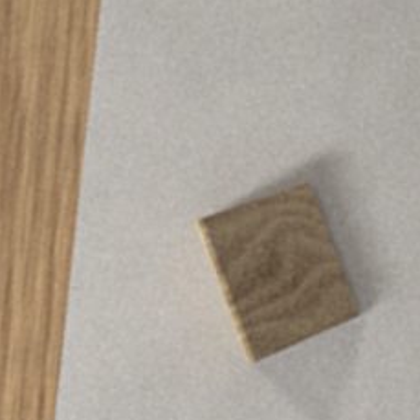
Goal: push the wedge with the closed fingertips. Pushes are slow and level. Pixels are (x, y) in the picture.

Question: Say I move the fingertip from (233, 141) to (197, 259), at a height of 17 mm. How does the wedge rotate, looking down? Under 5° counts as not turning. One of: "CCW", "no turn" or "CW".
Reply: CCW
